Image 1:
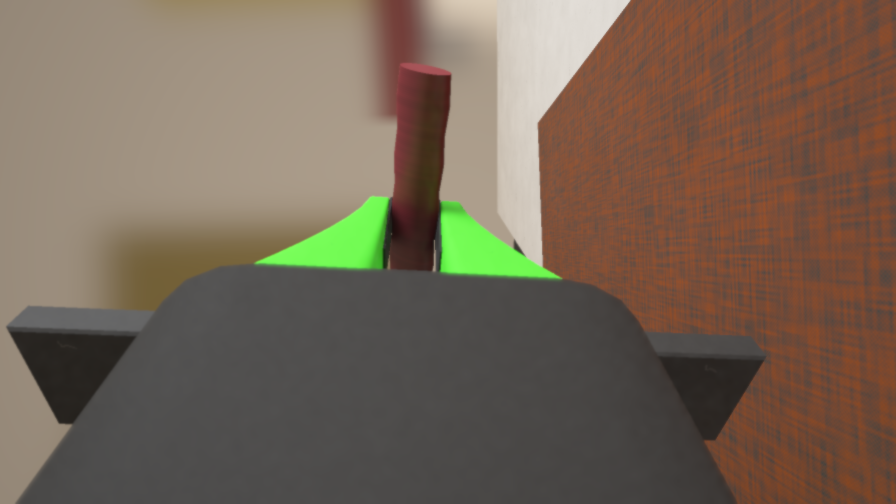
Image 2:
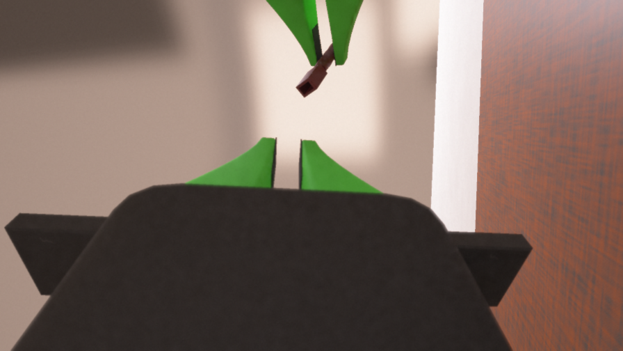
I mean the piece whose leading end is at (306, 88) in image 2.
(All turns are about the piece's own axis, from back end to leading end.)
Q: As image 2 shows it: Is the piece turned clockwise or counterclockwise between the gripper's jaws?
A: Counterclockwise
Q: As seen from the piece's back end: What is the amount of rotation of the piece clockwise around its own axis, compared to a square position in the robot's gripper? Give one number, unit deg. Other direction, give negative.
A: 32
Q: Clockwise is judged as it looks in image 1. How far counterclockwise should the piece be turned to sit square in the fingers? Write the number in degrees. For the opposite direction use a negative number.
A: 32
